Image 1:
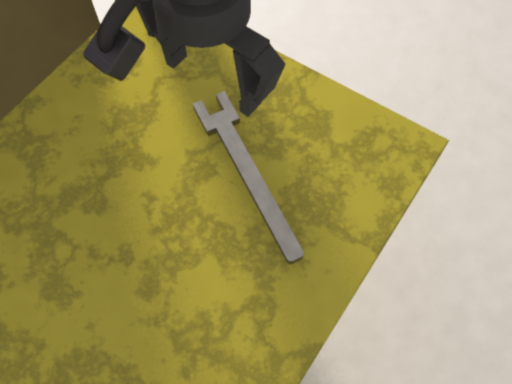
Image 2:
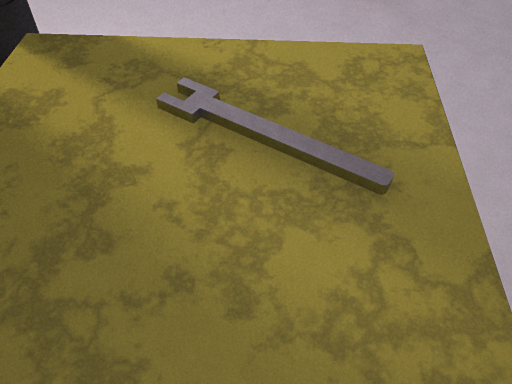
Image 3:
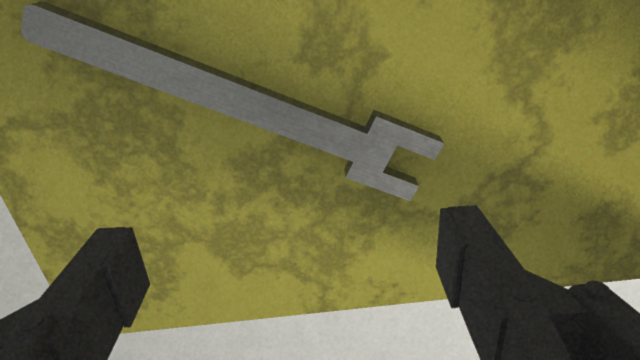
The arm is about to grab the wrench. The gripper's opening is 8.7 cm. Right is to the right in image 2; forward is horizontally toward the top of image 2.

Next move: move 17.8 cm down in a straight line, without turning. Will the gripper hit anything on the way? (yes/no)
yes
